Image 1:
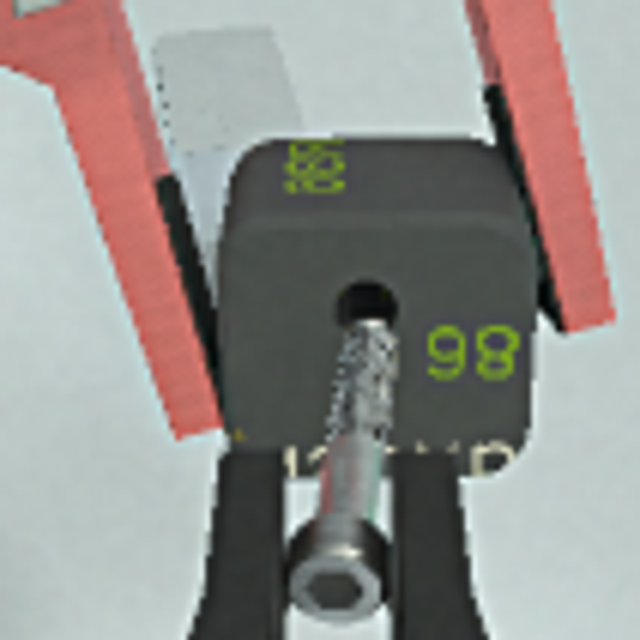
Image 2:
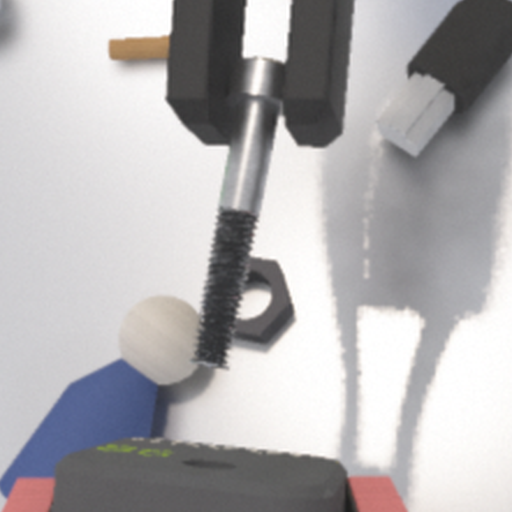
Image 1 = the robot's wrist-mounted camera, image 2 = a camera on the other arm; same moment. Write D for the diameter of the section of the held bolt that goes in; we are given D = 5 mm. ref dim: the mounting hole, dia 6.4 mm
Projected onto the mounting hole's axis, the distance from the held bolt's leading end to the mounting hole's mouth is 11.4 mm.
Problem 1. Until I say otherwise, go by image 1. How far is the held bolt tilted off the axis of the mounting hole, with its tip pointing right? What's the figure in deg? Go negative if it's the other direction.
+6
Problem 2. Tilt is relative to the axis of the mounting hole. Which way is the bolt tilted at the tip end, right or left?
Right
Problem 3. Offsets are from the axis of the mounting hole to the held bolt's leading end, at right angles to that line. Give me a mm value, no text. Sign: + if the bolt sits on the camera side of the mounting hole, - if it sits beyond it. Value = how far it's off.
2.8
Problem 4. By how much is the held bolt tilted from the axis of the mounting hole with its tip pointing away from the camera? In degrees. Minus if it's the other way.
-4
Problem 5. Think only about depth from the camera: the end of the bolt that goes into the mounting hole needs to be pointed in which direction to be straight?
Away from the camera
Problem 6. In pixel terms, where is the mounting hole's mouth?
[365, 309]
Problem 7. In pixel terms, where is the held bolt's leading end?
[371, 341]
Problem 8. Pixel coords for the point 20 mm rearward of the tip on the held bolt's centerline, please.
[351, 477]
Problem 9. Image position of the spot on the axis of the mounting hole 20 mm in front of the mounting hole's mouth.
[369, 417]
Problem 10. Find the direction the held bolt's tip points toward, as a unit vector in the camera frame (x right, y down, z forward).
[0.10, -0.55, 0.83]
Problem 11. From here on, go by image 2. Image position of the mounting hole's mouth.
[209, 464]
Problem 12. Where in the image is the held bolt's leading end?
[209, 366]
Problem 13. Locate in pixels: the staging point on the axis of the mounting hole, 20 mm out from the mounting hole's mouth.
[223, 291]
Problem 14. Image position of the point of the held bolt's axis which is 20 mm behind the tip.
[243, 188]
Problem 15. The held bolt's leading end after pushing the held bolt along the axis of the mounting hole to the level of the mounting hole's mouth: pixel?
[201, 467]
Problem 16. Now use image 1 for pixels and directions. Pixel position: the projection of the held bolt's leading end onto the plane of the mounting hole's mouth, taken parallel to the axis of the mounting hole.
[368, 284]
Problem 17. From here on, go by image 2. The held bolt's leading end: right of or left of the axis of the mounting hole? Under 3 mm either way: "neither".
neither
